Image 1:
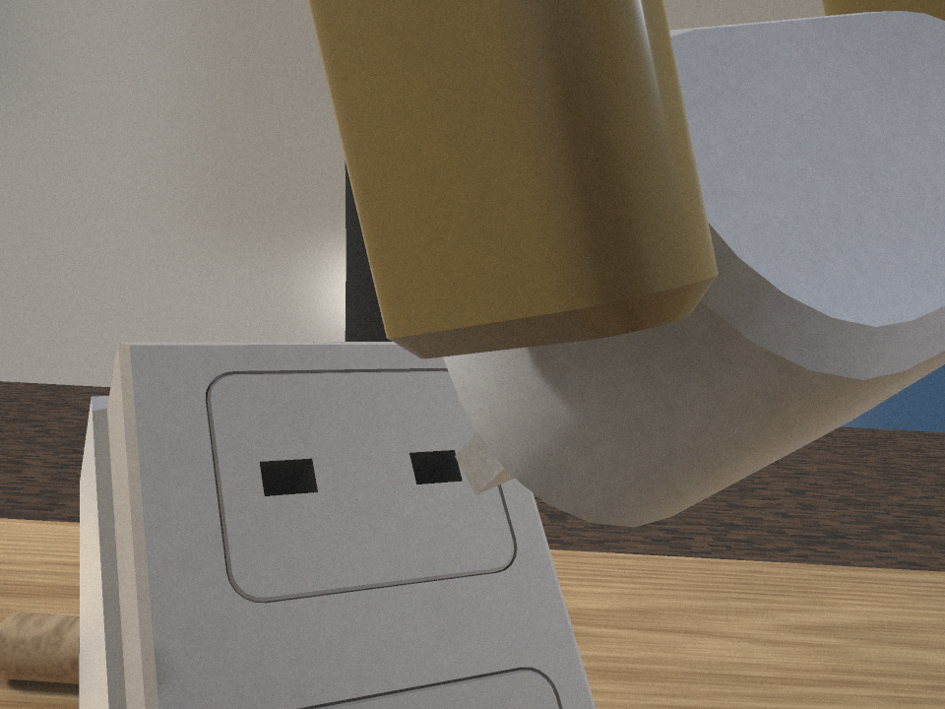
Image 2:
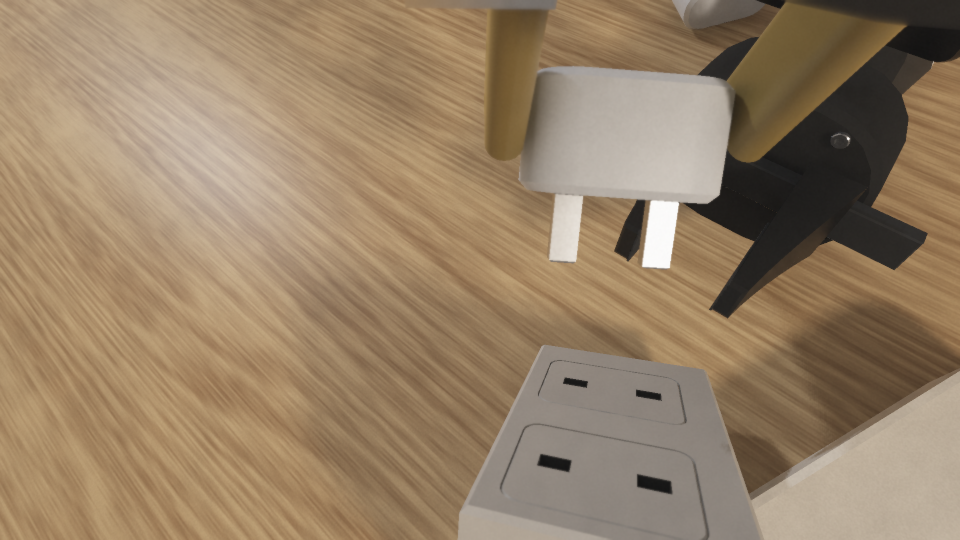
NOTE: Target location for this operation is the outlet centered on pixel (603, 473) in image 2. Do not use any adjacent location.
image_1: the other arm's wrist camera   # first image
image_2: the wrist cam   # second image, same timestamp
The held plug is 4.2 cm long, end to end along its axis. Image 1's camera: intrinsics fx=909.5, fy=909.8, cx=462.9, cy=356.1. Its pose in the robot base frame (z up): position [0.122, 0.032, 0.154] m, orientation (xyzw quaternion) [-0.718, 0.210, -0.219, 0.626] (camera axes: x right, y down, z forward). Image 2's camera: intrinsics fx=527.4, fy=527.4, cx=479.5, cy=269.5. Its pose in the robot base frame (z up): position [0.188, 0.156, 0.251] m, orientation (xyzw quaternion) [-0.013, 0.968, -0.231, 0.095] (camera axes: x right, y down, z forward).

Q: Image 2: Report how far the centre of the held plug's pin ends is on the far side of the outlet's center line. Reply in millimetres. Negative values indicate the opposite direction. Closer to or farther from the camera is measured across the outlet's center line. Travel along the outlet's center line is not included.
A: 16

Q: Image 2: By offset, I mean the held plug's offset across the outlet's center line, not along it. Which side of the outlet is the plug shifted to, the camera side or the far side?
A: The far side, 16 mm.

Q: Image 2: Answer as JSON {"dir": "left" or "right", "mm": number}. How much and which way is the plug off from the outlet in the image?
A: {"dir": "left", "mm": 5}

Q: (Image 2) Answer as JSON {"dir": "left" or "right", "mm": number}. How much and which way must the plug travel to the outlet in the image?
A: {"dir": "right", "mm": 5}

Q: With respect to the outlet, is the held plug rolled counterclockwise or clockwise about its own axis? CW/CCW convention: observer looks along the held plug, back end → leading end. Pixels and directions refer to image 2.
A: Counterclockwise

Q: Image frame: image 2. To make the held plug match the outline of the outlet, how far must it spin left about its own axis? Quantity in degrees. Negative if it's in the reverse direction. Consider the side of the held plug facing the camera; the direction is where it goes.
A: 17

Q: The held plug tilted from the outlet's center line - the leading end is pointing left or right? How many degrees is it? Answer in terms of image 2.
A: 0°

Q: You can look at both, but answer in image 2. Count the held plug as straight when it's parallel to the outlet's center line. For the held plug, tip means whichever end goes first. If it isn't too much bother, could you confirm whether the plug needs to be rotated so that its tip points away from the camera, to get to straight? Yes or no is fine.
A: Yes

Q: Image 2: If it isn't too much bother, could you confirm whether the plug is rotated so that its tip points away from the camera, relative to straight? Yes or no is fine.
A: No

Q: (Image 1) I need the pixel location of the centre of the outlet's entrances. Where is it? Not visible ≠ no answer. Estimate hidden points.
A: (365, 471)

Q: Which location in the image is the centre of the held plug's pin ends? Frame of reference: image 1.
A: (577, 429)

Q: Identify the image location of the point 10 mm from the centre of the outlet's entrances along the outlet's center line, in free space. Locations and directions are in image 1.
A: (387, 440)

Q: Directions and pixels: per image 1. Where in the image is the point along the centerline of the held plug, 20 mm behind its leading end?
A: (697, 323)

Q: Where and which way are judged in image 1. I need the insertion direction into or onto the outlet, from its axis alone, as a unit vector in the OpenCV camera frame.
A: [-0.38, 0.51, 0.77]

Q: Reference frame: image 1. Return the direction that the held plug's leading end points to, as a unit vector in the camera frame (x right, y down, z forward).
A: [-0.38, 0.49, 0.78]

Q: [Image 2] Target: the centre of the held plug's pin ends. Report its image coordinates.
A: (607, 264)

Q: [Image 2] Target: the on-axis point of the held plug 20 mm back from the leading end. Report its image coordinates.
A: (617, 179)

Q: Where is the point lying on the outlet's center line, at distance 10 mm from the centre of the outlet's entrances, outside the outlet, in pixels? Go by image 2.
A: (608, 432)

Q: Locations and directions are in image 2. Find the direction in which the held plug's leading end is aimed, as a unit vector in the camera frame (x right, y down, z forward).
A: [-0.07, 0.98, 0.20]

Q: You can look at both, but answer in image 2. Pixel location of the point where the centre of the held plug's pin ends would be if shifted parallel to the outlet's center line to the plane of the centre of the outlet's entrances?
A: (587, 433)

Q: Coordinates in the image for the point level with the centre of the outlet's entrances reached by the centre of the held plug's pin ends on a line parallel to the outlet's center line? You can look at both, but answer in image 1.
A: (421, 578)
